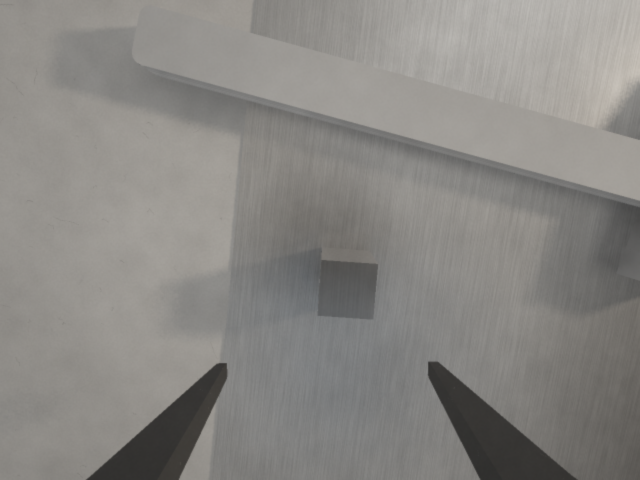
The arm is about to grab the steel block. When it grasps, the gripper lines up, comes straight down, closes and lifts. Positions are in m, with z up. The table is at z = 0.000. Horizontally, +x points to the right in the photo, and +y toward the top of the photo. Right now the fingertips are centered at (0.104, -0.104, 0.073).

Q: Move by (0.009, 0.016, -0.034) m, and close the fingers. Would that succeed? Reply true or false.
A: false
